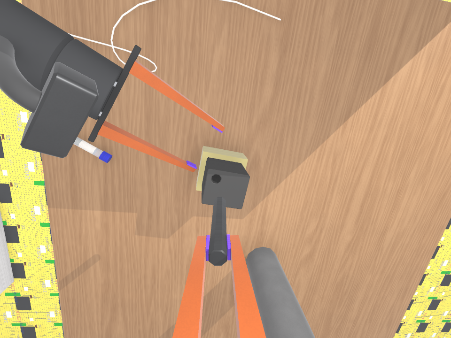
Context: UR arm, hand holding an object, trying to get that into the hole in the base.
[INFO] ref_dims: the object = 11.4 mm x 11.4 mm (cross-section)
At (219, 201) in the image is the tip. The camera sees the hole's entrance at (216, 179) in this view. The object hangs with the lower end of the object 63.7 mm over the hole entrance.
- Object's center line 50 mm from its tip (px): (218, 229)
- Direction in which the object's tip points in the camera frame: [-0.01, -0.27, 0.96]
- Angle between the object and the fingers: 2°
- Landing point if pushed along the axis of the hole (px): (216, 179)

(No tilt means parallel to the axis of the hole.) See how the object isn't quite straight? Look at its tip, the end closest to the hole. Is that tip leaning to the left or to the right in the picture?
Right

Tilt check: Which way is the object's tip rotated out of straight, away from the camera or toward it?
The tip is rotated 3° away from the camera.
